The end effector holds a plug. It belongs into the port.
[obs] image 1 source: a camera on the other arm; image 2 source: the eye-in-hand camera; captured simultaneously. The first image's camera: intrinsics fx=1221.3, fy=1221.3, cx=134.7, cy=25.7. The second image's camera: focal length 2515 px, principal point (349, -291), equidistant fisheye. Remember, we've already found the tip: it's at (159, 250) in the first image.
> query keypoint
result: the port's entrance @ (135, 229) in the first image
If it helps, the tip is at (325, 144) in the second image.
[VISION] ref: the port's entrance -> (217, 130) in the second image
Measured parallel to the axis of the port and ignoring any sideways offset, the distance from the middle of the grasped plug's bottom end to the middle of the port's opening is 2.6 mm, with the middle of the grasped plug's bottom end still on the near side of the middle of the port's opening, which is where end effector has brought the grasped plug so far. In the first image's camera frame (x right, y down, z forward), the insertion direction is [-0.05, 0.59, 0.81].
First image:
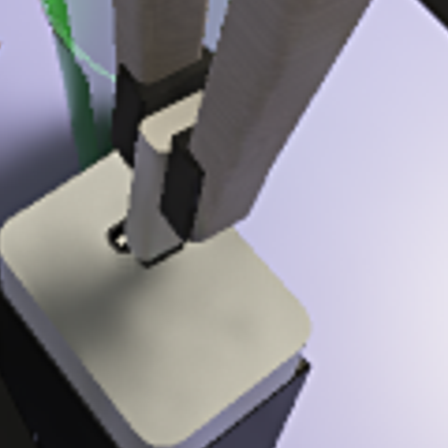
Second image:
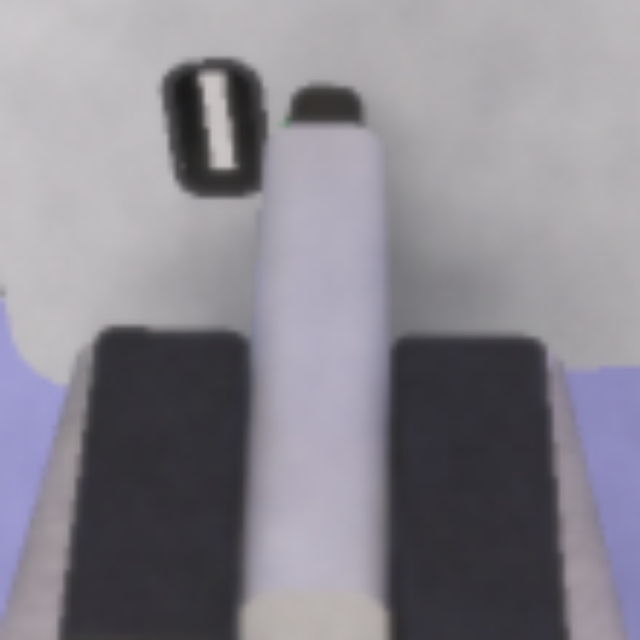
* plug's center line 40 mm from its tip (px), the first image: (180, 141)
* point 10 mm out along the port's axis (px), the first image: (137, 206)
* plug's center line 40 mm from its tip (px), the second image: (315, 592)
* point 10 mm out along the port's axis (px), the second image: (212, 228)
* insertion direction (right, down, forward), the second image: [-0.01, -0.50, 0.86]
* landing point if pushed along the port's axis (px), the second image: (325, 120)
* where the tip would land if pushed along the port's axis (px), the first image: (159, 255)
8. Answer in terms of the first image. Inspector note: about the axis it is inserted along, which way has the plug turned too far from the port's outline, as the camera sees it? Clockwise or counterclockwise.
clockwise
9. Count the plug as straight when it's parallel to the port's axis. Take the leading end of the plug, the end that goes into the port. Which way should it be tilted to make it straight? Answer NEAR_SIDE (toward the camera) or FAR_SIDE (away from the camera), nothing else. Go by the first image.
FAR_SIDE
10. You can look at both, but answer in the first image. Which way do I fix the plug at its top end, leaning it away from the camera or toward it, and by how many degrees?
Toward the camera, 2°
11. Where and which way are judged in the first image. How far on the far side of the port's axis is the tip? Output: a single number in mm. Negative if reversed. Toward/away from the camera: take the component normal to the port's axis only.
-5.0
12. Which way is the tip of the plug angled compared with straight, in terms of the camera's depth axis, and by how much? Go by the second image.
Away from the camera, 2°
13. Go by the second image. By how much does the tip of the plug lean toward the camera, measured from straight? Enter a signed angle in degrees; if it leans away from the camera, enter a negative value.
-2°
